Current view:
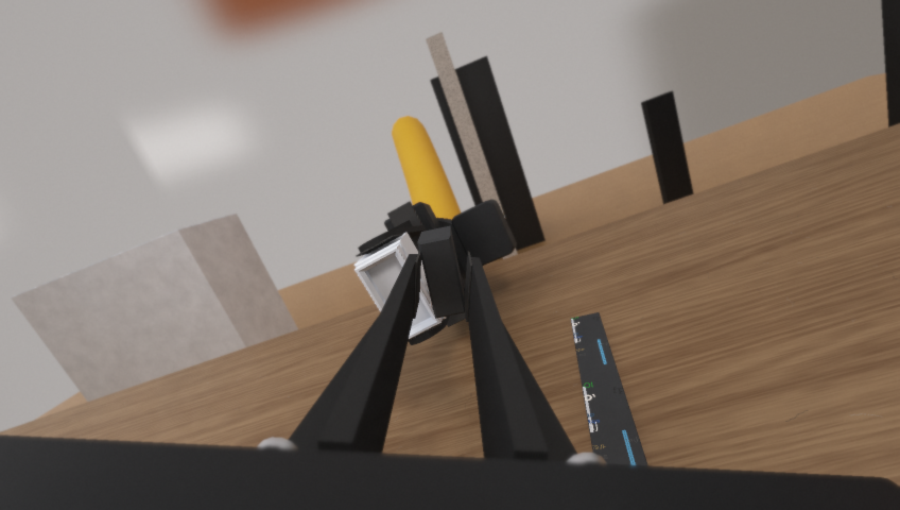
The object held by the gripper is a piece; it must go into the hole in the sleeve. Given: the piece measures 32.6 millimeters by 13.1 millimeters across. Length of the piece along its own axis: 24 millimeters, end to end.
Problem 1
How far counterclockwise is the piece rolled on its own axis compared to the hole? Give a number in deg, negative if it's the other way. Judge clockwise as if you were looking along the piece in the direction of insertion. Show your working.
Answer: Across its leading end, its midline runs from (431, 265) to (455, 260)
Matched to the hole, that would run from (432, 268) to (454, 257)
So it's rolled about 17° clockwise
So: -17
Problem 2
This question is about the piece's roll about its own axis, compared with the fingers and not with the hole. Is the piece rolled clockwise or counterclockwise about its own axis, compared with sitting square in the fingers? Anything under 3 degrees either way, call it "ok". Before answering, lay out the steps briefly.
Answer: Across its leading end, its midline runs from (431, 265) to (455, 260)
Square in the fingers, that would run from (431, 262) to (455, 263)
So it's rolled about 15° counterclockwise
So: Counterclockwise
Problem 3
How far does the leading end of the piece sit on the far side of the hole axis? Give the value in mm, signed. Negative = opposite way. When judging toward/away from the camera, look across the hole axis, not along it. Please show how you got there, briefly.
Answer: Leading end at (443, 262), hole at (398, 296)
Gap along the axis ≈ 4.0 mm
Pushed straight in, it lands at (443, 260)
Its miss has a component of 48.2 px closer to the camera
Scale that way ≈ 2.03 px/mm
Offset = 48.2 / 2.03 = 23.7 mm
So: -23.7
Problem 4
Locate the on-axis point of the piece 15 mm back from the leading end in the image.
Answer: (443, 272)
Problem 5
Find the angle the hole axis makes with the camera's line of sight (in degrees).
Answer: 21
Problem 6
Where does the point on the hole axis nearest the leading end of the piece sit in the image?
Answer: (397, 299)
